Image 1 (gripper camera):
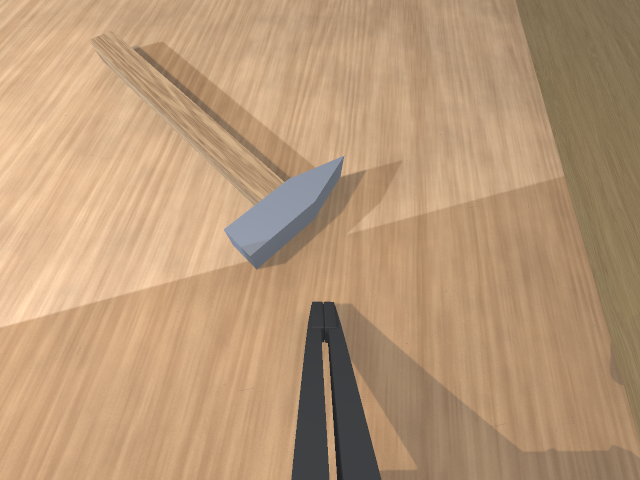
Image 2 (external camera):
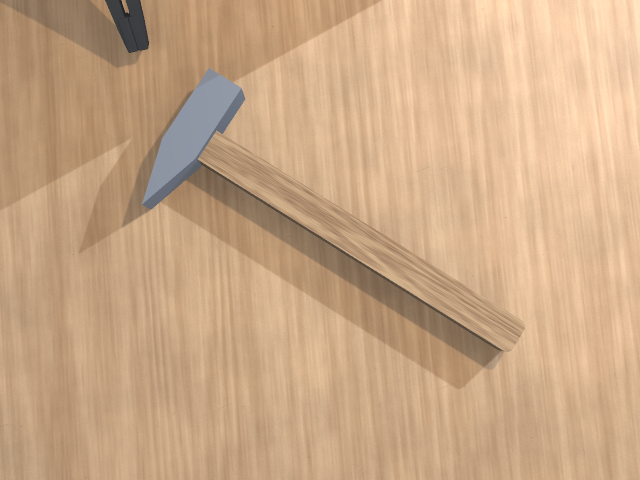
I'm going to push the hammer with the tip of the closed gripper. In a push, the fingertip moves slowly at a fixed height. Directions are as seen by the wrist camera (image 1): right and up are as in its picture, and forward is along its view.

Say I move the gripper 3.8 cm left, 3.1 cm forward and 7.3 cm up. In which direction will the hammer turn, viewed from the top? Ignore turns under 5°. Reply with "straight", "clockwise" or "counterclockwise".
straight

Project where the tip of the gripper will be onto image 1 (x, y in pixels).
(271, 199)

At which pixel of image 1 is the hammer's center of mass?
(268, 197)
